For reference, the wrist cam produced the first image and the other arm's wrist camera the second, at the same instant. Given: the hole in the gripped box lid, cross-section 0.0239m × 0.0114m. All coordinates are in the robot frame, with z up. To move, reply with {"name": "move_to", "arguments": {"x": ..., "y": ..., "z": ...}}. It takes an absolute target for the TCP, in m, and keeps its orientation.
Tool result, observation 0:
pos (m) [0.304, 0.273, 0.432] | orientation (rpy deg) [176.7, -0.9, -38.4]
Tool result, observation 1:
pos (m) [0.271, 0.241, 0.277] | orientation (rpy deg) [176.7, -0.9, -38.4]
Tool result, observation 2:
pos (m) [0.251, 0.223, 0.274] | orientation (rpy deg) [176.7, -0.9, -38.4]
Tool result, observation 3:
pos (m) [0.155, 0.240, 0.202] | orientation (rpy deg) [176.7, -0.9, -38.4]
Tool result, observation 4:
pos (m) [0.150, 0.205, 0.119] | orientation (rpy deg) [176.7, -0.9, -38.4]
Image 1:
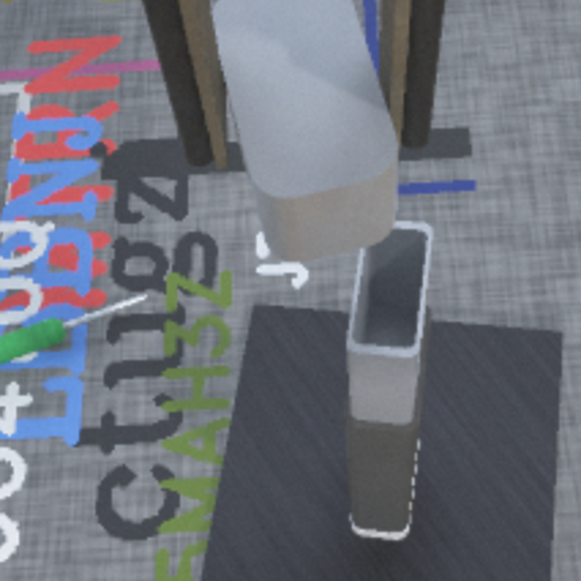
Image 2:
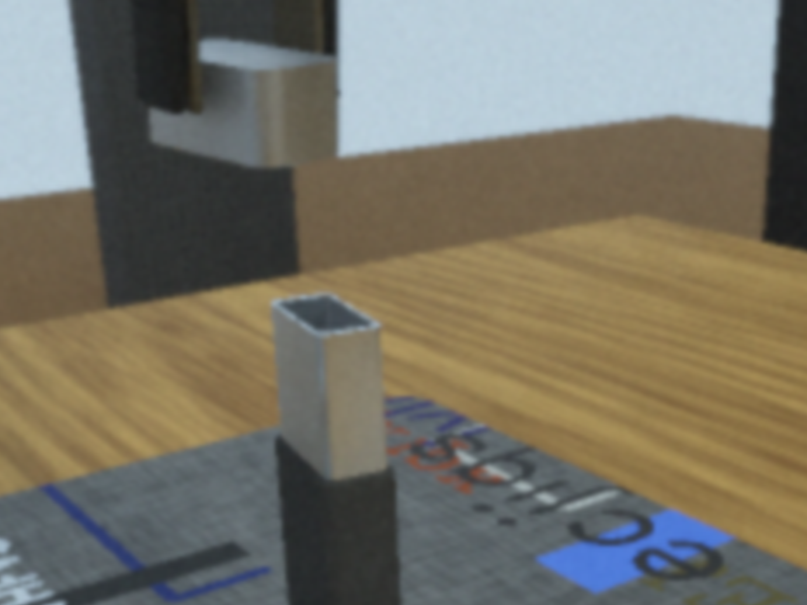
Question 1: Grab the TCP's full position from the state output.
[0.150, 0.205, 0.119]
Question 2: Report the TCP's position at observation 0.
[0.304, 0.273, 0.432]
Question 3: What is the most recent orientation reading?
[176.7, -0.9, -38.4]
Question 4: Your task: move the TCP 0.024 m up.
{"name": "move_to", "arguments": {"x": 0.150, "y": 0.205, "z": 0.143}}
